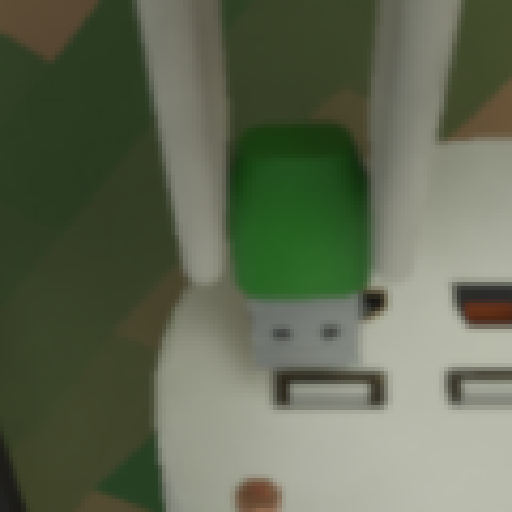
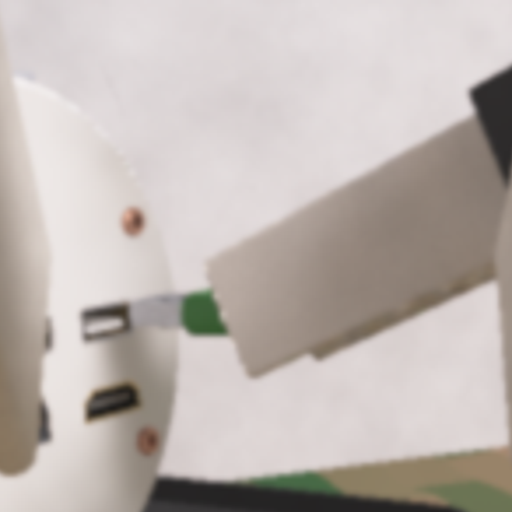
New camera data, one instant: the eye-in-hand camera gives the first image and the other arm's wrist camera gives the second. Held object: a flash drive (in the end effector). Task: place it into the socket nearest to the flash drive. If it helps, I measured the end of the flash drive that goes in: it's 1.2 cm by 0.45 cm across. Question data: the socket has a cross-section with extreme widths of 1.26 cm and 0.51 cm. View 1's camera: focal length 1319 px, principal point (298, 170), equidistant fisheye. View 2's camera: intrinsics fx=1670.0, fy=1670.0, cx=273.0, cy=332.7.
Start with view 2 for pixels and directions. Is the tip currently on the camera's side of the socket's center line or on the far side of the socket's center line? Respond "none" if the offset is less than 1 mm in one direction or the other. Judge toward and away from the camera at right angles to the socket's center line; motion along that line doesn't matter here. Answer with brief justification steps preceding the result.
View 2: tip at (150, 308), socket at (107, 321)
View 1: tip at (308, 354), socket at (329, 388)
Let g be the gap along the axis, d the offset away from view 2's camera, and s the offset downward in view 2
s ≈ -2.7 mm
In view 2 it looks 7.5 mm out along the axis: 0.74 g + 0.67 d = 7.5
In view 1 it looks -2.5 mm across the axis (right is positive): -0.99 d + 0.14 s = -2.5
Solving: g = 8.2 mm, d = 2.1 mm
=> Far side
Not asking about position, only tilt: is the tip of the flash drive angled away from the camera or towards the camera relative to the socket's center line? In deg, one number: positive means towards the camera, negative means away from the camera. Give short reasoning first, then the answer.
If it were straight, the flash drive would be seen about 49° from end-on
It's seen about 52° from end-on
Its rear end leans 52 - 49 = 3° away from the camera, so its tip points towards the camera
=> 3
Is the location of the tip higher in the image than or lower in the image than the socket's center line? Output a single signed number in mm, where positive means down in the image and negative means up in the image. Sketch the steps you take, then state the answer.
Tip at (150, 308), socket at (107, 321)
Gap along the axis ≈ 8.3 mm
Pushed straight in, it lands at (115, 307)
Its miss has a component of 14.9 px up in the image
Scale that way ≈ 5.53 px/mm
Offset = 14.9 / 5.53 = 2.7 mm
=> -2.7
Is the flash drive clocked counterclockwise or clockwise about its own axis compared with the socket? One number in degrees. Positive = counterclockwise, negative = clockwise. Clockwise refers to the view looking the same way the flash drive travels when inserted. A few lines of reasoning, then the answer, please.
Across its tip, its midline runs from (149, 296) to (151, 321)
Matched to the socket, that would run from (149, 296) to (151, 321)
So it's rolled about 0°
=> 0
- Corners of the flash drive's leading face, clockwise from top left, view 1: (256, 342), (360, 338), (361, 366), (255, 370)
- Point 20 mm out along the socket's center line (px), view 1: (332, 264)
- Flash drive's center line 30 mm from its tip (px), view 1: (295, 143)
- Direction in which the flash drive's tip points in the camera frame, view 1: [0.05, 0.79, 0.61]
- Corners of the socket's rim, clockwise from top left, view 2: (82, 312), (129, 302), (131, 330), (84, 341)
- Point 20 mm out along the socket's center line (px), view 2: (192, 326)
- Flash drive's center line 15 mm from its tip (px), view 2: (218, 310)
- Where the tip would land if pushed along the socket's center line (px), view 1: (308, 403)
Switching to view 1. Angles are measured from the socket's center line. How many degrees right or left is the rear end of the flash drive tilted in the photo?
3° left.
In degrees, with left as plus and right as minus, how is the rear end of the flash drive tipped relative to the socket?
+3°
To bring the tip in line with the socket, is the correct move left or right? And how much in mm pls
Right, 2.5 mm
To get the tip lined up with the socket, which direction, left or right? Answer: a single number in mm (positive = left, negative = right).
-2.5
